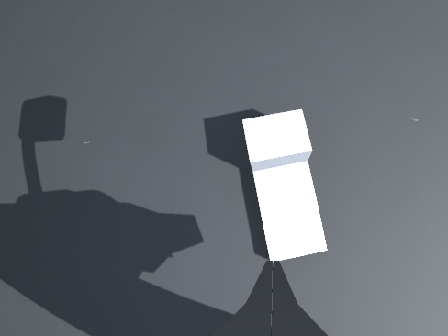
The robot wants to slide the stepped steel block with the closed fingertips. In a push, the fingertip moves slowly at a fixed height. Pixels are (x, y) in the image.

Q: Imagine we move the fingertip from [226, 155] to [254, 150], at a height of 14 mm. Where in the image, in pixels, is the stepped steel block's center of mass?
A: [282, 172]

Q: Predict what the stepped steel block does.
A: It slides, and turns clockwise by about 10° (seen from above).
